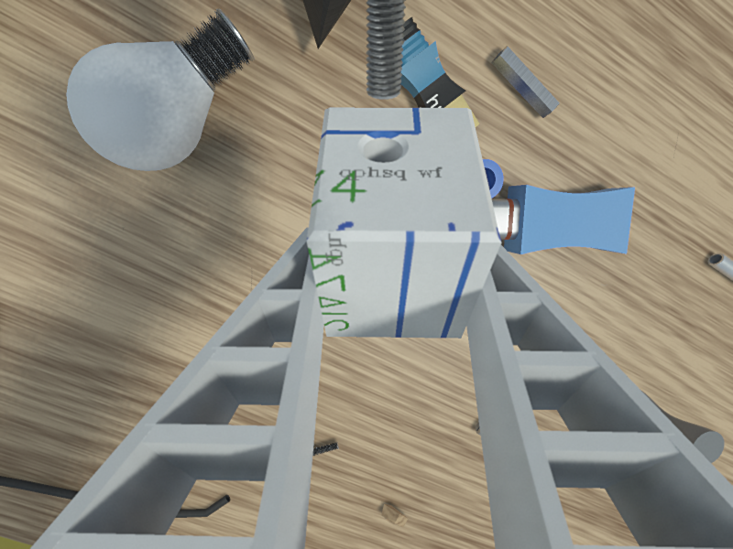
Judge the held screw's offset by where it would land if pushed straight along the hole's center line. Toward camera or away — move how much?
1.9 mm toward the camera.

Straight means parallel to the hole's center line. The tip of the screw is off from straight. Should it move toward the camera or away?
away

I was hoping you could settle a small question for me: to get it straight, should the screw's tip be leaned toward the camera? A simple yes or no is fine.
No
